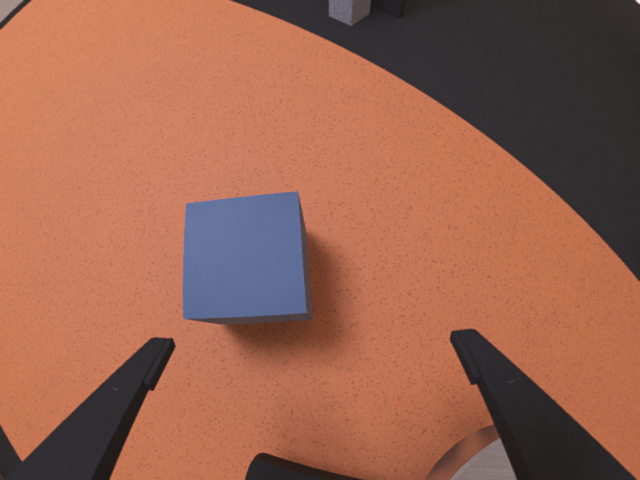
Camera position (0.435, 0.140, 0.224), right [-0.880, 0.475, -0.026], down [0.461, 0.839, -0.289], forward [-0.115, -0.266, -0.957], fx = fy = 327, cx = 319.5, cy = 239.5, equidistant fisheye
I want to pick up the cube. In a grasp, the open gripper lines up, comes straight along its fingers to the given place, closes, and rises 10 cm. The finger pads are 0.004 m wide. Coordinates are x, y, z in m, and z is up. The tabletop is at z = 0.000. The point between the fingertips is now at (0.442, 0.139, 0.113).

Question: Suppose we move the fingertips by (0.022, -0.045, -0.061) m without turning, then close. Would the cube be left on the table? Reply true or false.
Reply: false

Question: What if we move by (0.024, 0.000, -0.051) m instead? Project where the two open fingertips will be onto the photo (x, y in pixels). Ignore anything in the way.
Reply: (182, 359) and (373, 360)

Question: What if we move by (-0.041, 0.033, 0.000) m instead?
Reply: (318, 378) and (563, 345)
